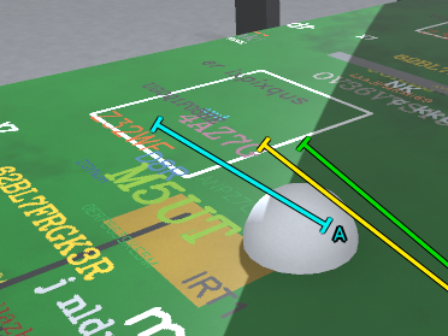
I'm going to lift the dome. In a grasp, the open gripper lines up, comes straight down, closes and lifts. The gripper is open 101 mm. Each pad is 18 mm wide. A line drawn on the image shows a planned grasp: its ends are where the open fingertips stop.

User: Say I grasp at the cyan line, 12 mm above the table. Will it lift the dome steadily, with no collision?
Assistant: No
